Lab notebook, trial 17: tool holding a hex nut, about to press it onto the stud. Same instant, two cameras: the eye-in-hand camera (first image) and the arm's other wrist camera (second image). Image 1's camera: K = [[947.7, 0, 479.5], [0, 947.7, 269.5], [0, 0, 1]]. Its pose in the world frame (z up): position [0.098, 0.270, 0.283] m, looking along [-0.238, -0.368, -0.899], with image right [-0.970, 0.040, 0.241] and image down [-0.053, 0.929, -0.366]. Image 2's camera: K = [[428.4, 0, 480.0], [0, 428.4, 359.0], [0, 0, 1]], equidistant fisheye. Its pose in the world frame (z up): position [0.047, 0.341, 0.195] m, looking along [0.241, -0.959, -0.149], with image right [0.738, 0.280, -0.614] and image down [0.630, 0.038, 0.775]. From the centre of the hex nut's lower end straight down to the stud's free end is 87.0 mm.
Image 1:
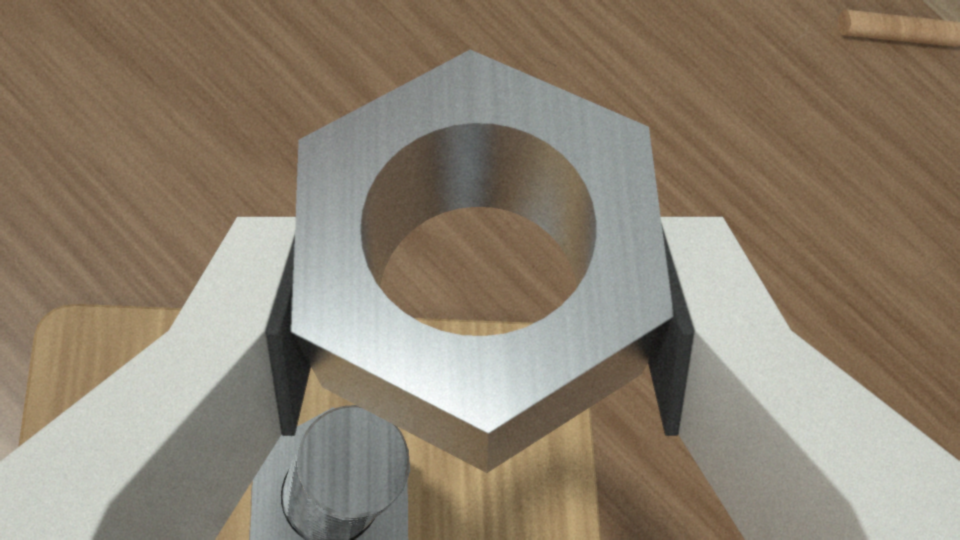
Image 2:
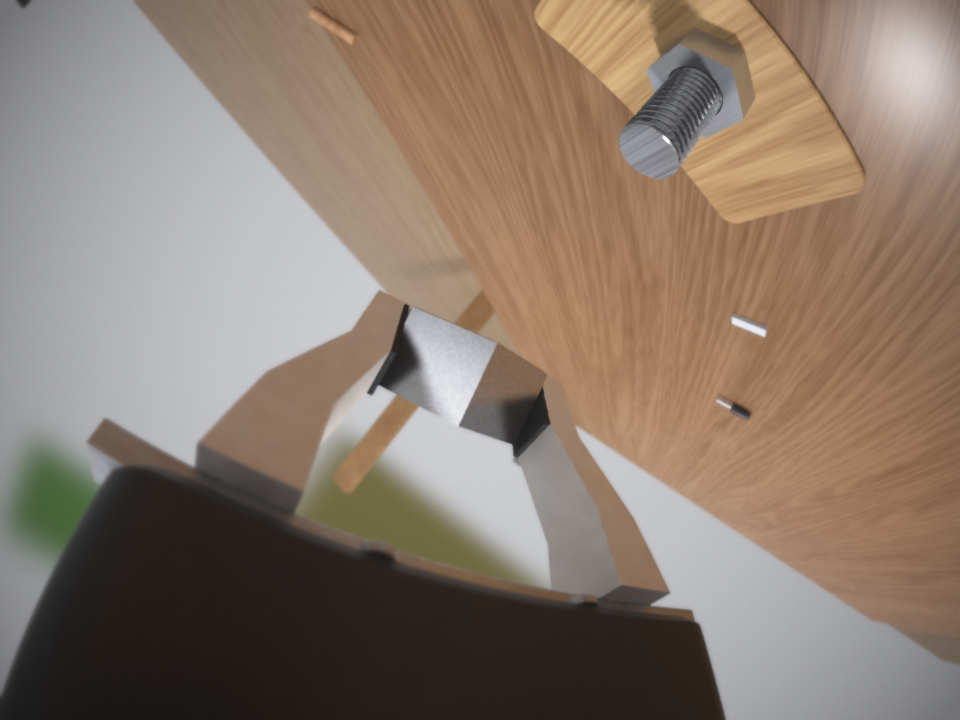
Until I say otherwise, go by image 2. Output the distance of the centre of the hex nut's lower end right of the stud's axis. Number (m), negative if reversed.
-0.006
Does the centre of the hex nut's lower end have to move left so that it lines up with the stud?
No
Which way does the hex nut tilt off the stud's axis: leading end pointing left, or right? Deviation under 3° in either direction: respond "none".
Left
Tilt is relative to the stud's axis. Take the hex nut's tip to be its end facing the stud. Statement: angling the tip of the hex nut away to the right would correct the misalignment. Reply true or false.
true
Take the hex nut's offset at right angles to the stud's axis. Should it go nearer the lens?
Yes
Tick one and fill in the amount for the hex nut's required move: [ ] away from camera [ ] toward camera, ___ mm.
Toward camera, 3 mm
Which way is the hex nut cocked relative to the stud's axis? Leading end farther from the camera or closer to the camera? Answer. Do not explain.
Closer
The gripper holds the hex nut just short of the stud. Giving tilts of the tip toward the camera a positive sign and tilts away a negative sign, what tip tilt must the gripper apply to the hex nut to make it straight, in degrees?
-5°
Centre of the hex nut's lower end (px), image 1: (478, 295)
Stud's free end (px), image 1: (354, 459)
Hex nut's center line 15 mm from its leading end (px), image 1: (478, 245)
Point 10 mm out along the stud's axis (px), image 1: (360, 450)
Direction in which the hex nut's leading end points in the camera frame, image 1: [0.00, 0.39, 0.92]
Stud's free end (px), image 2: (647, 153)
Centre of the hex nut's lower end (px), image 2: (472, 340)
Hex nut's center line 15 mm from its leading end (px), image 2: (448, 390)
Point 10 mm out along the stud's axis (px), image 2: (634, 169)
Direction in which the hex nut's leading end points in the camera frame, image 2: [0.43, -0.90, 0.06]
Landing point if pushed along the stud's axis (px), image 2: (630, 147)
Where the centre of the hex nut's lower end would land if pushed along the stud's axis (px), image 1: (378, 439)
